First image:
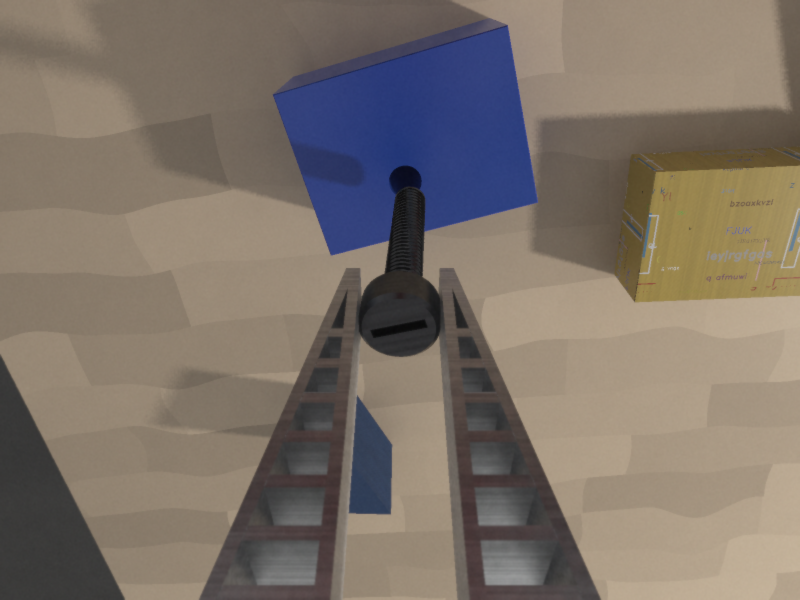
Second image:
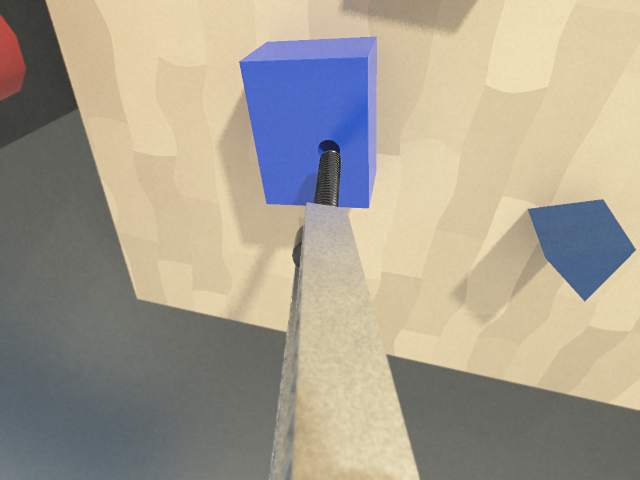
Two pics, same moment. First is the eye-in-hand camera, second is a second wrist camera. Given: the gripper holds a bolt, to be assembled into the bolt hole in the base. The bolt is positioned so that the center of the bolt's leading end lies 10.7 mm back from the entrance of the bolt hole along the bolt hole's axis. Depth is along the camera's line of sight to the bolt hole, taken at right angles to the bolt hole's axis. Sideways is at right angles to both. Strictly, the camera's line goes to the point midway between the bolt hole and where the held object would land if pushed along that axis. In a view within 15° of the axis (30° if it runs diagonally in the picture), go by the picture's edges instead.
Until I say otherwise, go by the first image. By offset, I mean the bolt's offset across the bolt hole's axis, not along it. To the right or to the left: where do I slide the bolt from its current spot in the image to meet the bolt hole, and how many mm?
To the left, 1.4 mm
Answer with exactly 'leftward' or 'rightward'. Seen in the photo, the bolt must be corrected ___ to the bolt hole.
leftward
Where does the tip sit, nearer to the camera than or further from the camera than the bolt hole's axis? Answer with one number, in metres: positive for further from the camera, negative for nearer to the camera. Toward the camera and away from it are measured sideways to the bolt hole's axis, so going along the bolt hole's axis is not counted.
0.0027
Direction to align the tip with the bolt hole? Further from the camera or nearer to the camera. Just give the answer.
nearer
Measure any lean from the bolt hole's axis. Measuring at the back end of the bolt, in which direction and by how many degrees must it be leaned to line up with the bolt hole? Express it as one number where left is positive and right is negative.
-3°
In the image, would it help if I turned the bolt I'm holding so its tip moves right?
No
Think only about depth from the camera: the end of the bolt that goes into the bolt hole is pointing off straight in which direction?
Toward the camera
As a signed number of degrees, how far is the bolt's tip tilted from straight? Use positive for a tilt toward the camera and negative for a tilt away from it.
+8°
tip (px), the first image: (410, 199)
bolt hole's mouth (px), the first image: (405, 181)
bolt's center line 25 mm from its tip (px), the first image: (406, 240)
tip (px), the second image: (330, 159)
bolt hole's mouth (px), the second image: (328, 150)
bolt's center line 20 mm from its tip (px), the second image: (327, 184)
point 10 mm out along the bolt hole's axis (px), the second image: (324, 159)
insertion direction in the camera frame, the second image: [0.20, -0.60, 0.77]
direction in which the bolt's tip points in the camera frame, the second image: [0.08, -0.68, 0.73]
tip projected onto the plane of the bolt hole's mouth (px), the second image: (334, 149)
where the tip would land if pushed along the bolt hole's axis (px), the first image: (409, 189)
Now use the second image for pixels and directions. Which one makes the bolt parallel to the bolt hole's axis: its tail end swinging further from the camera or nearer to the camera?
nearer
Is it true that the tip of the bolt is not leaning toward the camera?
No
